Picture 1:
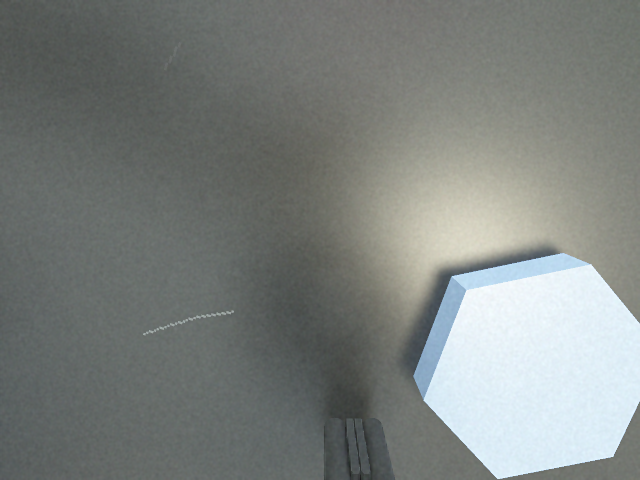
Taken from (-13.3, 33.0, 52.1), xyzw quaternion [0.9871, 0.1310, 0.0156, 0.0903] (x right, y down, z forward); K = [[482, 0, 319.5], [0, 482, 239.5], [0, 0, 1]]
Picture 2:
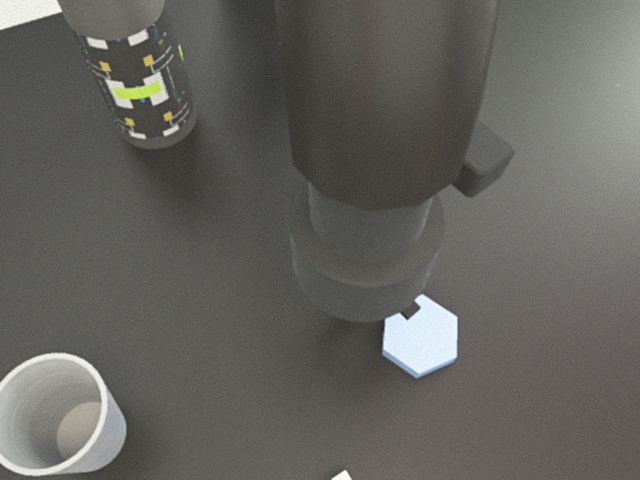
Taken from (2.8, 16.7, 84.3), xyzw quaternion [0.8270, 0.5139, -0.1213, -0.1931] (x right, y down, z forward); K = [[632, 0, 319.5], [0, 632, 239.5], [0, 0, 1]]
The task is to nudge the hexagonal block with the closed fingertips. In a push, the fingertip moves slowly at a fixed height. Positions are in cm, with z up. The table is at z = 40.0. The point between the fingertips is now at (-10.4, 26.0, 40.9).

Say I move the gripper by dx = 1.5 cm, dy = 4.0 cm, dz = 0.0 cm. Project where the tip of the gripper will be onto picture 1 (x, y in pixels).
(457, 320)

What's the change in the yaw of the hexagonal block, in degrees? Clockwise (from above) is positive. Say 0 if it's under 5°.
33

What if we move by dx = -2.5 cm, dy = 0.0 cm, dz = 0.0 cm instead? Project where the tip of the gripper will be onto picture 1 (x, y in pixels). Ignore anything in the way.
(257, 424)

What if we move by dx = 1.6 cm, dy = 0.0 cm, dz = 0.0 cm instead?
(411, 461)

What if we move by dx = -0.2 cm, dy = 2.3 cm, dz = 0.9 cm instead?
(375, 380)

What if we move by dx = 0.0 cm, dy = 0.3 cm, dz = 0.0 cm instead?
(355, 439)

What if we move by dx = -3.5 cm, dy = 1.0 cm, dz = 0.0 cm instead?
(228, 378)
